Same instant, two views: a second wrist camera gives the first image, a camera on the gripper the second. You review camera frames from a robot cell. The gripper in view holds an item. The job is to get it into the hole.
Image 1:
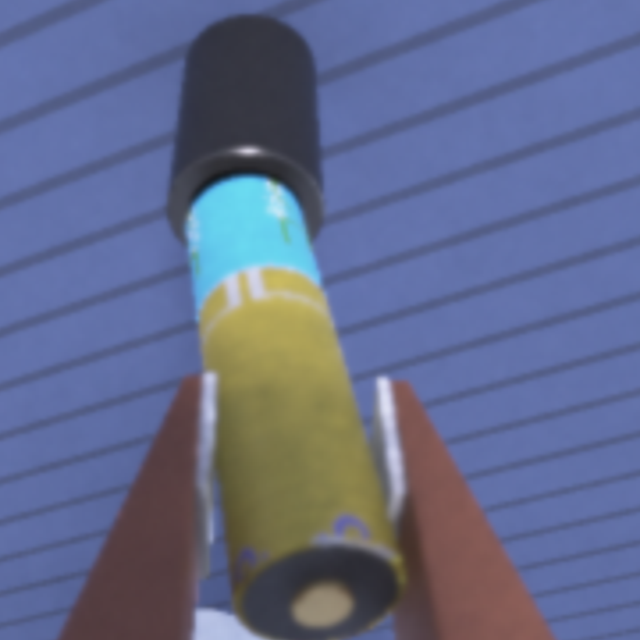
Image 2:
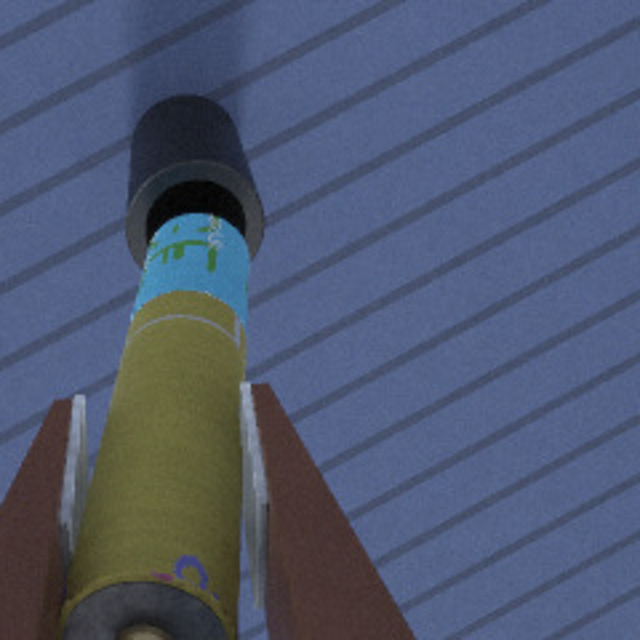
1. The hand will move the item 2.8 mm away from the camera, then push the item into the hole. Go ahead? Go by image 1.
Not yet. Swing the item's back end 8 degrees left and 6 degrees away from the camera, pivoting on its tip. Then make that move, and push it straight in.
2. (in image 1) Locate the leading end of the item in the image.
[243, 224]
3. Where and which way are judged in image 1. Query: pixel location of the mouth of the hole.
[245, 213]
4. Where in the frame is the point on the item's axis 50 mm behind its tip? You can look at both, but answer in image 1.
[296, 479]
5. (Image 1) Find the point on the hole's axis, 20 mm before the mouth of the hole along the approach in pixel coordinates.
[242, 302]
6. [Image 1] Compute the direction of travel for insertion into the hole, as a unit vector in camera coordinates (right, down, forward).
[0.02, -0.61, 0.79]
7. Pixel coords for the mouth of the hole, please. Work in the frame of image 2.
[196, 227]
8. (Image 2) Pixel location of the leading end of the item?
[198, 257]
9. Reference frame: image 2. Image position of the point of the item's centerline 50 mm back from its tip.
[164, 507]
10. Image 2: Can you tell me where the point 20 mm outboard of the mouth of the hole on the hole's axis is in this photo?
[203, 284]
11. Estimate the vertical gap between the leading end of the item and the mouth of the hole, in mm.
5.9 mm
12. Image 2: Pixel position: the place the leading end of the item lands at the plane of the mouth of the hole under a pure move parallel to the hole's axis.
[196, 241]
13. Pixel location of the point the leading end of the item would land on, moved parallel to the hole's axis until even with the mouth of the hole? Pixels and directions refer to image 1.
[244, 200]
